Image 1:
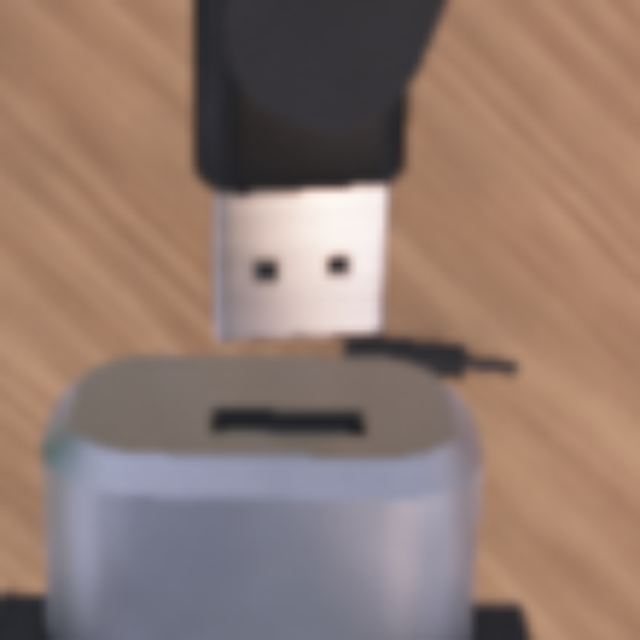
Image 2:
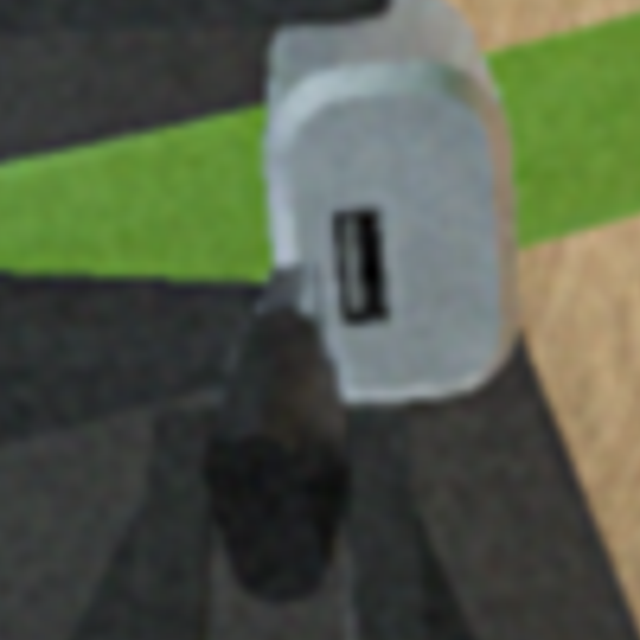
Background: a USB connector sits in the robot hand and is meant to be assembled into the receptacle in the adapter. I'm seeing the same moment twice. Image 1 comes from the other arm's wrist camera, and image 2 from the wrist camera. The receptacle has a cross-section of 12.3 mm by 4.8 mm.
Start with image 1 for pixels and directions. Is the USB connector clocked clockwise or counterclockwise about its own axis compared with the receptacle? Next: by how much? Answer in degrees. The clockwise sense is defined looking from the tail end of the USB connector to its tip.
10° counterclockwise
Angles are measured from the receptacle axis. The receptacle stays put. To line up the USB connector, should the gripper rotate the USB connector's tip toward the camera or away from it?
Rotate the tip 6° toward the camera.
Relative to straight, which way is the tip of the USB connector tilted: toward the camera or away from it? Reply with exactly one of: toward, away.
away
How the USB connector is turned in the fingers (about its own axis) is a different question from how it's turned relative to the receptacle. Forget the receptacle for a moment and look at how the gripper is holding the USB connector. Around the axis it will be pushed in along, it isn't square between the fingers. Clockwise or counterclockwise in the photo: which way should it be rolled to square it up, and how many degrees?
clockwise, 17 degrees
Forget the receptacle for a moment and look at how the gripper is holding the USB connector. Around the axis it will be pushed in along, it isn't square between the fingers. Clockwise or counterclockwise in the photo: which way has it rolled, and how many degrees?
counterclockwise, 17 degrees
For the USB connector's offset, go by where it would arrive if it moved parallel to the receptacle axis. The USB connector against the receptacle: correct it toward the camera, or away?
away
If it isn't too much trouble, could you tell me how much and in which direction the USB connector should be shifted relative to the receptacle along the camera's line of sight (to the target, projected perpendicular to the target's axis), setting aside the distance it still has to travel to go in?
5.0 mm away from the camera
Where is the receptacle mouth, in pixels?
[287, 421]
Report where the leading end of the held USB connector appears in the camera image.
[294, 323]
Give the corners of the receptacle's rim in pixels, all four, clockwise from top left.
[211, 407], [363, 410], [366, 437], [209, 433]
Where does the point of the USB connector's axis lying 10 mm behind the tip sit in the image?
[297, 199]
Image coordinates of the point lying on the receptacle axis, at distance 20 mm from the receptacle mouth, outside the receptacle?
[293, 180]
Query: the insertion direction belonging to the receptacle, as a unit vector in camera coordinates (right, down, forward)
[-0.01, 0.95, 0.32]
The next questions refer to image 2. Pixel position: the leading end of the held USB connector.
[310, 321]
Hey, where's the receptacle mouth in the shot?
[360, 267]
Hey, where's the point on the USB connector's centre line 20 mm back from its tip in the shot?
[283, 436]
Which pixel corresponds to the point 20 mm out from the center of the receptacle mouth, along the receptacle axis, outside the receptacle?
[369, 365]
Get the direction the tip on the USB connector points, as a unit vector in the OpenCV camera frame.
[0.14, -0.26, 0.96]
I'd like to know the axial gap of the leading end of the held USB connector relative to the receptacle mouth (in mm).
10.5
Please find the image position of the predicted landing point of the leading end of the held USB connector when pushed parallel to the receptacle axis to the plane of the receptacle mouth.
[309, 273]
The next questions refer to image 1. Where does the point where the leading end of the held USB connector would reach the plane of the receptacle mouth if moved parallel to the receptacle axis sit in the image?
[291, 451]
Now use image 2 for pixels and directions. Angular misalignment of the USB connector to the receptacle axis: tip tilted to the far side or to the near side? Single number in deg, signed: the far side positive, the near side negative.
0
